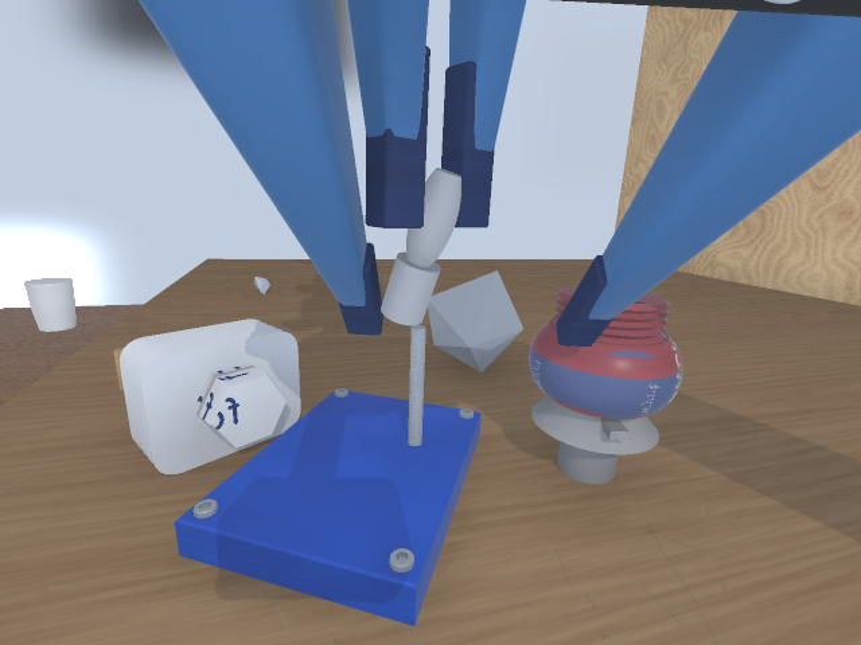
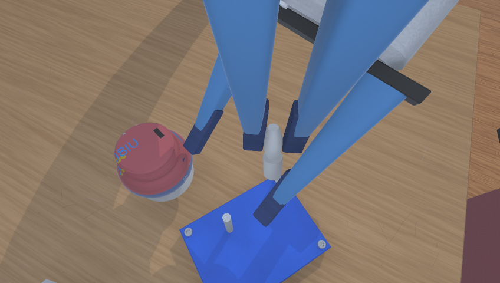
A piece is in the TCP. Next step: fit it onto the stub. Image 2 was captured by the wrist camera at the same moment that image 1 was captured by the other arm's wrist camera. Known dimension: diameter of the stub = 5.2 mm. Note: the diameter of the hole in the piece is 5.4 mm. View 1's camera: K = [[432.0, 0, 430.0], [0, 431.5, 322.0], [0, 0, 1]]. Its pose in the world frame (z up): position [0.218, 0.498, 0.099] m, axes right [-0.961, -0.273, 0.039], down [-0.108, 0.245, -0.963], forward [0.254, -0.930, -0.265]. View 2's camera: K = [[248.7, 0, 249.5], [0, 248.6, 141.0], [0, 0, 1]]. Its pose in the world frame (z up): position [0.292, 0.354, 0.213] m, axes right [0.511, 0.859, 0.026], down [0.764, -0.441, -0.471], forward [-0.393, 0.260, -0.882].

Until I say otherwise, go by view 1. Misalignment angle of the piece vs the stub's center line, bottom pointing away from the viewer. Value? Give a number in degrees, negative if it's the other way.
11

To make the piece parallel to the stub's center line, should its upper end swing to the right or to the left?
left

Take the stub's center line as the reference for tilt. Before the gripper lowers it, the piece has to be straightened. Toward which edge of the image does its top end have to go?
Left

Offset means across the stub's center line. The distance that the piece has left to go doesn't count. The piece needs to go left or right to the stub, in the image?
Right

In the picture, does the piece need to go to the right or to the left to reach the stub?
It needs to go to the right.

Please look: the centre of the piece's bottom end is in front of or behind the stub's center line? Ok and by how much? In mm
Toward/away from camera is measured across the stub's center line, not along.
36.0 mm in front
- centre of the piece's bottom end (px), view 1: [401, 315]
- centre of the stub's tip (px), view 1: [418, 327]
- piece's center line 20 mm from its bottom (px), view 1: [425, 242]
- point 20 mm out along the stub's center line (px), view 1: [420, 269]
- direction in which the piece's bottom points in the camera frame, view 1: [-0.31, 0.85, 0.42]
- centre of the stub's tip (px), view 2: [226, 217]
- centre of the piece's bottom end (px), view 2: [272, 173]
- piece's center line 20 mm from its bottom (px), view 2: [272, 150]
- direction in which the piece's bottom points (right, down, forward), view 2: [0.06, 0.73, 0.68]
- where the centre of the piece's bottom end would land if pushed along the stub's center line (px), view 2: [270, 180]
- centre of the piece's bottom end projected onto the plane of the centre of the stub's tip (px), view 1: [400, 364]

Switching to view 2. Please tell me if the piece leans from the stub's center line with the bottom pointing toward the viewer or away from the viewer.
toward
